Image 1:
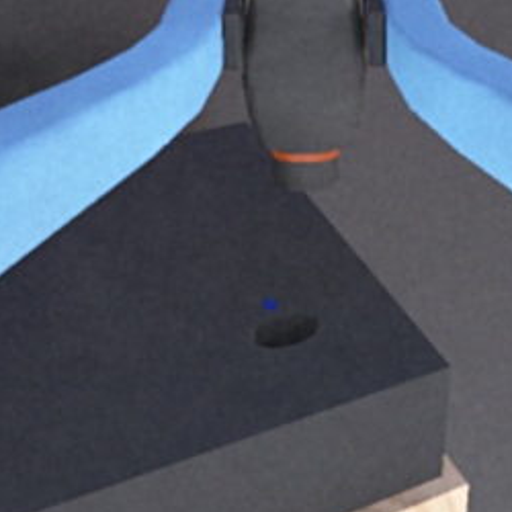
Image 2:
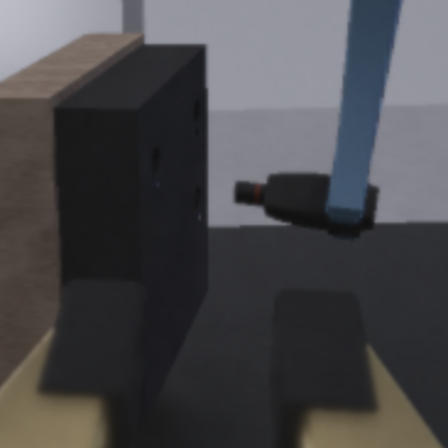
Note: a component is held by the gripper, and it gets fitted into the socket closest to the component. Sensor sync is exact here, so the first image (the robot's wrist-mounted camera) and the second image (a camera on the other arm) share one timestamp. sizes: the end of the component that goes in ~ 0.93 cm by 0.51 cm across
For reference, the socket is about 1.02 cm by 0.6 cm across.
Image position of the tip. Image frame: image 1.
(306, 183)
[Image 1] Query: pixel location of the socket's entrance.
(286, 330)
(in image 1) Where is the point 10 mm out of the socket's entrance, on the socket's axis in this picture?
(287, 270)
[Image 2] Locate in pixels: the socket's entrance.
(155, 160)
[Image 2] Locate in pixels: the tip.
(235, 191)
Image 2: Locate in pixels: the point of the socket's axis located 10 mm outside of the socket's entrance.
(198, 161)
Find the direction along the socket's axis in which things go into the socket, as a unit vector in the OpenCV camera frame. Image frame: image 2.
[-0.97, -0.05, 0.24]
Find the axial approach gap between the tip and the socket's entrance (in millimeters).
19.3
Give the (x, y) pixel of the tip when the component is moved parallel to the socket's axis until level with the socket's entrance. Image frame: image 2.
(151, 189)
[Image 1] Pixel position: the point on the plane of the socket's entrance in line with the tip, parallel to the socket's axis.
(302, 298)
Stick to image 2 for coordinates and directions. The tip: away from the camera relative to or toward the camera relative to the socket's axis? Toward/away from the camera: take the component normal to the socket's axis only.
Toward
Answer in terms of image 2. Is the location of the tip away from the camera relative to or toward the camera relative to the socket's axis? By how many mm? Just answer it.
3.6 mm toward
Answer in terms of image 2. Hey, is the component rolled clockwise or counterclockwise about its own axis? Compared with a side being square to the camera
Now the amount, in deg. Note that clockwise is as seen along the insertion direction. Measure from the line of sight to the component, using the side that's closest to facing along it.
Can't tell exactly from this view: somewhere between 24.0° clockwise and 4.0° counterclockwise. A closer look or another angle would help.
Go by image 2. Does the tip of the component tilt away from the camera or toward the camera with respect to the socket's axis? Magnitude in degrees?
1.2° toward
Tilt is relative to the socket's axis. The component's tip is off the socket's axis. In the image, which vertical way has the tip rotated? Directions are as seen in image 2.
Up
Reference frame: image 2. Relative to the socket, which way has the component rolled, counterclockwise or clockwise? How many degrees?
25.9° clockwise
